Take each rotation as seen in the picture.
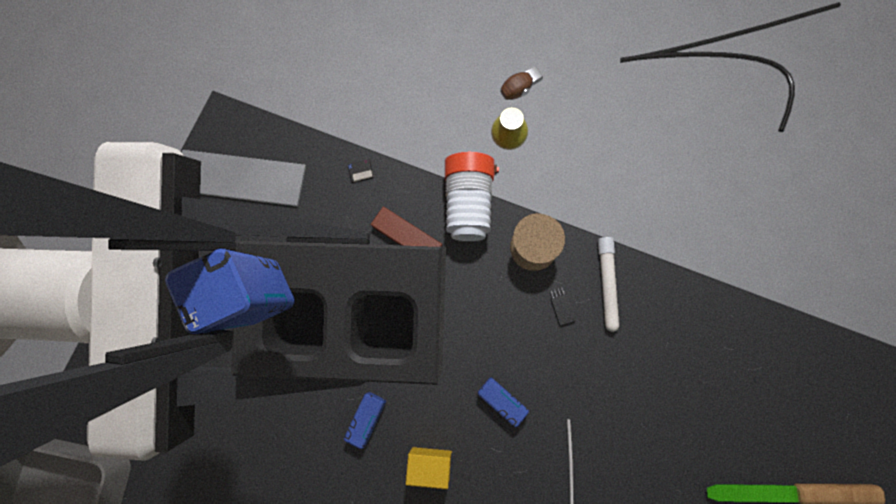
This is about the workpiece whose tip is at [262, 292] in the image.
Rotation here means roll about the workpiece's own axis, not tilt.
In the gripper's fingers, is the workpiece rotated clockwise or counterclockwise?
counterclockwise
